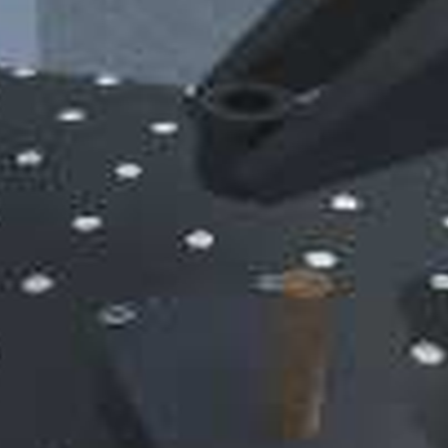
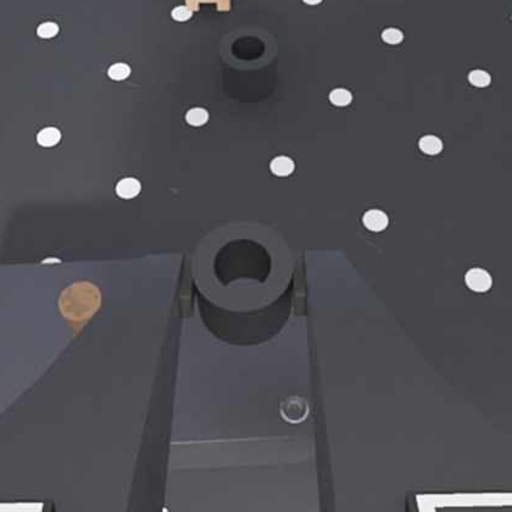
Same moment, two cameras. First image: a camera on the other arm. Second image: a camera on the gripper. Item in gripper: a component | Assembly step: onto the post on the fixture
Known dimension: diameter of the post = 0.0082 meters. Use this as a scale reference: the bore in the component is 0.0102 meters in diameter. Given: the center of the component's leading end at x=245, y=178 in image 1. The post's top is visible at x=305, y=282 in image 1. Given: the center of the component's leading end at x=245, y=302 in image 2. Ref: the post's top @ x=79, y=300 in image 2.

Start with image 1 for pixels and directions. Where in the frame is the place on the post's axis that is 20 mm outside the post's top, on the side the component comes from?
x=313, y=170
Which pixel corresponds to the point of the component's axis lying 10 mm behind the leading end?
x=247, y=128
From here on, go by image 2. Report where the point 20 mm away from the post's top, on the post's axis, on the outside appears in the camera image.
x=57, y=251
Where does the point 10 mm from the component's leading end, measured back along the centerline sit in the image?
x=243, y=278
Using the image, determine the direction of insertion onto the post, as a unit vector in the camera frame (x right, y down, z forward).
[0.01, 0.58, 0.81]
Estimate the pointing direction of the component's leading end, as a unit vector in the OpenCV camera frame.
[0.01, 0.58, 0.81]
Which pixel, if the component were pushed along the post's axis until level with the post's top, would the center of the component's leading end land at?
x=245, y=307
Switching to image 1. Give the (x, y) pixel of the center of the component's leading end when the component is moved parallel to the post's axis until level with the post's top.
x=244, y=190
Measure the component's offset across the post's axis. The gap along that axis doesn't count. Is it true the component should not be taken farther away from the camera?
Yes
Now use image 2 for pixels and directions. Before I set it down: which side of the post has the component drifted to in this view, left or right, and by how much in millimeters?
Right, 30 millimeters
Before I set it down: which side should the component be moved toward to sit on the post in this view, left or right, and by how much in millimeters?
Left, 30 millimeters
